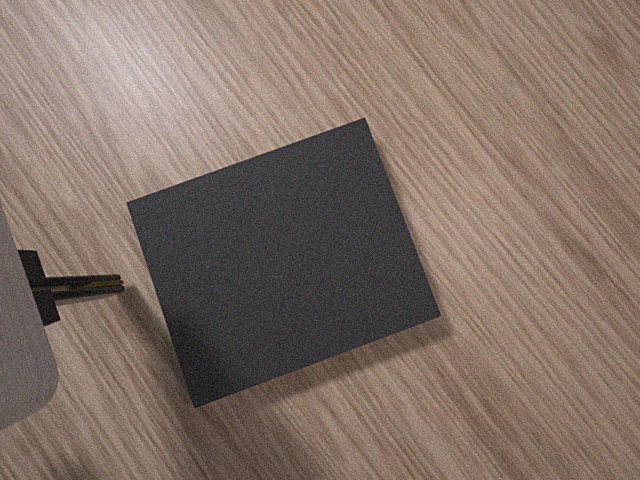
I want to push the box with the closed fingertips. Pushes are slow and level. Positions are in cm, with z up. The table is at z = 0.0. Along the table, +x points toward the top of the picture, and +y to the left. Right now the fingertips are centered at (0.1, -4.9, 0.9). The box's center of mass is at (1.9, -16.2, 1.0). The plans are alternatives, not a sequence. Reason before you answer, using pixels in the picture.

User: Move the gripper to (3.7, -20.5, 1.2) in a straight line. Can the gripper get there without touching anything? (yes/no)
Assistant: Path of the gripper's tip: (112, 286) to (348, 231)
Height above the table: 0.9 cm to 1.2 cm
After 2.4 cm, a finger hits the box at (159, 279).
Answer: no

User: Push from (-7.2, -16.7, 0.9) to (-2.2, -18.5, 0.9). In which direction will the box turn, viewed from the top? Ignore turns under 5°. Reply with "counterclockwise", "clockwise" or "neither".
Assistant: Center of mass: (283, 258)
Path: (290, 400) to (318, 321)
Looking along the push, its line passes 3.6 cm right of the center of mass.
Pushing on the right turns it counterclockwise.
Answer: counterclockwise

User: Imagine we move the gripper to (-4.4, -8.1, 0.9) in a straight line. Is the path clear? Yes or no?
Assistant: Path of the gripper's tip: (112, 286) to (160, 355)
Height above the table: 0.9 cm to 0.9 cm
Nothing is in the way.
Answer: Yes

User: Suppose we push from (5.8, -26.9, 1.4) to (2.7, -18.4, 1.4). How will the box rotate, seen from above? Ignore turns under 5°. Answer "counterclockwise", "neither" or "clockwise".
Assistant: Center of mass: (283, 258)
Path: (445, 199) to (316, 246)
The line of the push goes through the center of mass.
That leaves almost no lever to turn it.
Answer: neither

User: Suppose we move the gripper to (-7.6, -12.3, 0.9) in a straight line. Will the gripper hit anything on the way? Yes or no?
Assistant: Path of the gripper's tip: (112, 286) to (222, 406)
Height above the table: 0.9 cm to 0.9 cm
After 5.7 cm, a finger hits the box at (182, 350).
Answer: Yes

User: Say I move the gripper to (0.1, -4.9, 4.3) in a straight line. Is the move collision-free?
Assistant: Path of the gripper's tip: (112, 286) to (78, 289)
Height above the table: 0.9 cm to 4.3 cm
Nothing is in the way.
Answer: Yes
